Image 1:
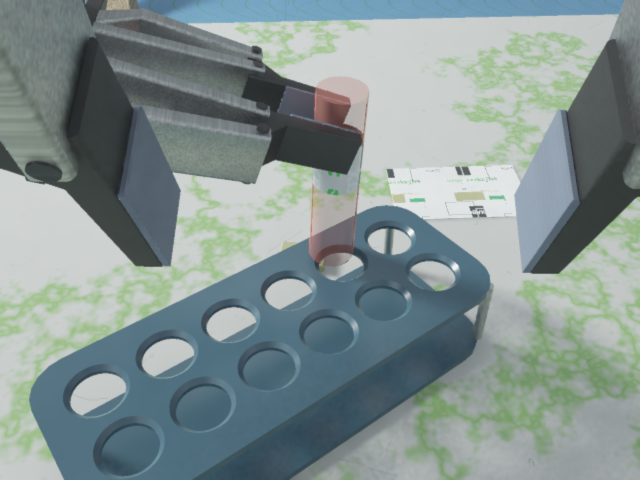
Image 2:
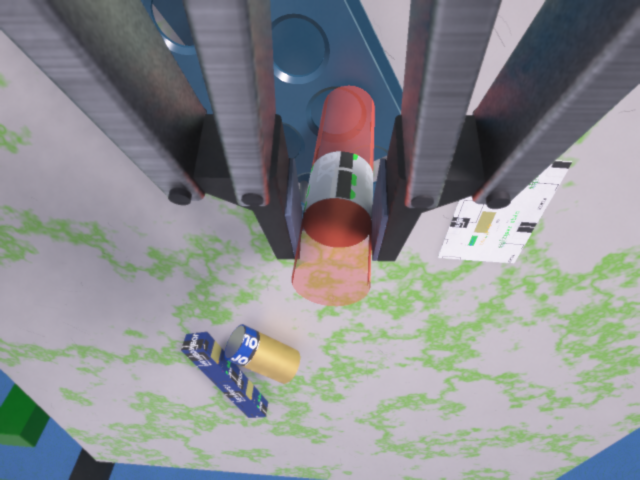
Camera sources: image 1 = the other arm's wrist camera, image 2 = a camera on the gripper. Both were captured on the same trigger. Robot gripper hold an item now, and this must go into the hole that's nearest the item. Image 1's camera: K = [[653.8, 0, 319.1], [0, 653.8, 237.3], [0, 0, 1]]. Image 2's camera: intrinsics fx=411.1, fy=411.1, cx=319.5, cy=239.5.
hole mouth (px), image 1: [341, 262]
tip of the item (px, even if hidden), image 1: [330, 252]
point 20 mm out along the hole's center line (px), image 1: [342, 230]
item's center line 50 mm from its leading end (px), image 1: [336, 169]
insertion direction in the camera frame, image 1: [0.01, 0.75, 0.66]
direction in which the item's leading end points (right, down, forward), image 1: [-0.04, 0.72, 0.69]
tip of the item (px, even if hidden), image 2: [348, 108]
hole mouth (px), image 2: [335, 116]
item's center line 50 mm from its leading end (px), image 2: [340, 188]
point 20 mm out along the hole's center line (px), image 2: [334, 141]
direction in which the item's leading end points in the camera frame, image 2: [0.10, -0.73, 0.67]
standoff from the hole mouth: 2 mm
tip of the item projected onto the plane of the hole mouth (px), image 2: [348, 106]
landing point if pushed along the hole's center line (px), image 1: [330, 255]

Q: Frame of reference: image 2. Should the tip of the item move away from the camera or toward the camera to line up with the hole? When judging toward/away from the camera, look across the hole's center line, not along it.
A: away

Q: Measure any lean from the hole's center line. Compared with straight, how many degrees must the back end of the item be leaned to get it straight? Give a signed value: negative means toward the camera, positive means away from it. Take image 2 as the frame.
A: -2°

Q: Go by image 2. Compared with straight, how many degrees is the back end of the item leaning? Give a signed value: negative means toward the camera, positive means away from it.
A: +2°
